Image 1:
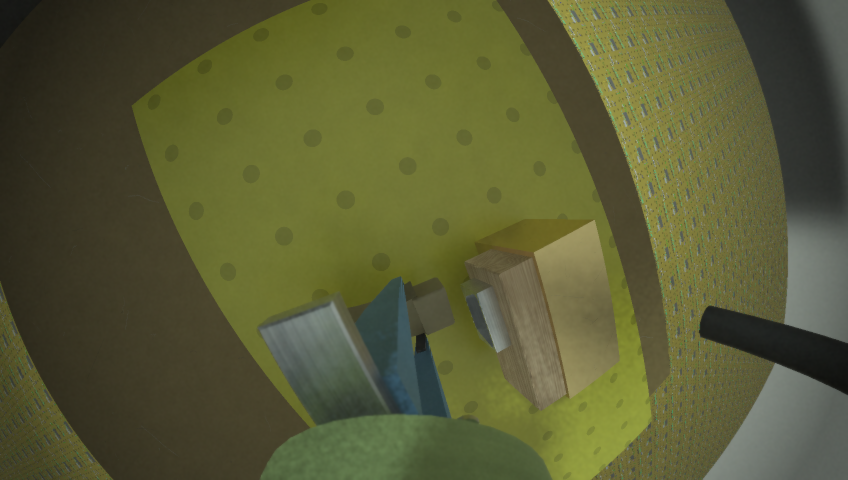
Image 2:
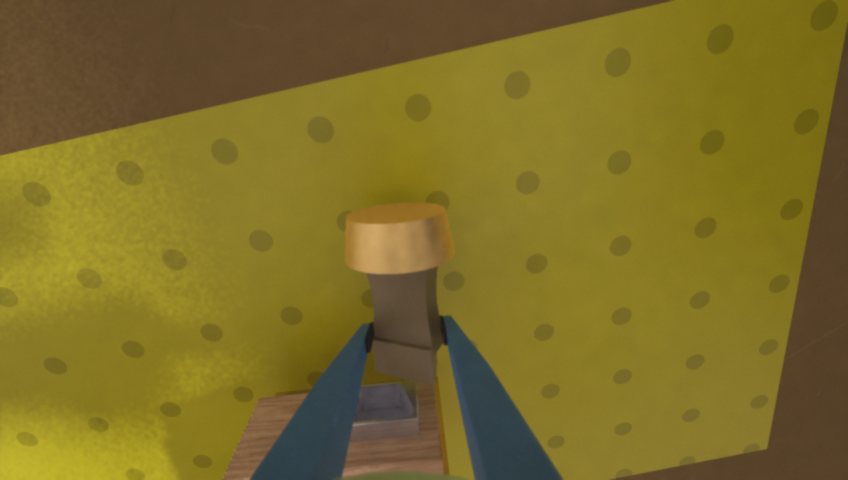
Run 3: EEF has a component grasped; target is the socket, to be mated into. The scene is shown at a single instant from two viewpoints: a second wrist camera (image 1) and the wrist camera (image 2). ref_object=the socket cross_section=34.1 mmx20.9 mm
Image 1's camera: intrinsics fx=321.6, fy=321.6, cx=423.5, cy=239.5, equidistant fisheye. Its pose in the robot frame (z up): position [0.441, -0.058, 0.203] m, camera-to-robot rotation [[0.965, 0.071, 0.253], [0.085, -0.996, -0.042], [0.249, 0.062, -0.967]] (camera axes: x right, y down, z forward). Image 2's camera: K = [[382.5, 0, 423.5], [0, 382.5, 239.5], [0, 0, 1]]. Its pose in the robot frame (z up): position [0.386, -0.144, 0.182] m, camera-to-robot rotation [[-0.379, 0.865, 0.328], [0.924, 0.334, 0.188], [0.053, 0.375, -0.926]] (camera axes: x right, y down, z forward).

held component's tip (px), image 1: (445, 297)
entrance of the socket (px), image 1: (478, 318)
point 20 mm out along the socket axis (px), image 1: (446, 334)
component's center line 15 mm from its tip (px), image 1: (420, 307)
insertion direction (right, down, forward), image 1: [0.90, -0.38, 0.21]
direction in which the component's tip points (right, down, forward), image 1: [0.92, -0.37, 0.11]
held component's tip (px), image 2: (411, 368)
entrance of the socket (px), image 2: (376, 401)
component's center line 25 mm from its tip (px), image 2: (406, 319)
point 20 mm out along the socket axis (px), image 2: (371, 367)
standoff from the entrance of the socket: 11.6 mm
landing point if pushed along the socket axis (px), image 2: (413, 387)
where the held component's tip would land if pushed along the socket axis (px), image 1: (463, 288)
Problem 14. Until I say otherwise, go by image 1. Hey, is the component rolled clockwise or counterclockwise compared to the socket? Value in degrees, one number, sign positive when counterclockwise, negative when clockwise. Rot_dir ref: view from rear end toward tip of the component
-28
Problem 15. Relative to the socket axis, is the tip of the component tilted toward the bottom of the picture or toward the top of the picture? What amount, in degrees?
2 degrees down
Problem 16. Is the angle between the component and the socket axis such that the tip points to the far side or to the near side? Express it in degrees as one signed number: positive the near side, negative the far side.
+5
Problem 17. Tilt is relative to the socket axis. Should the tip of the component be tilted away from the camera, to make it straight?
Yes
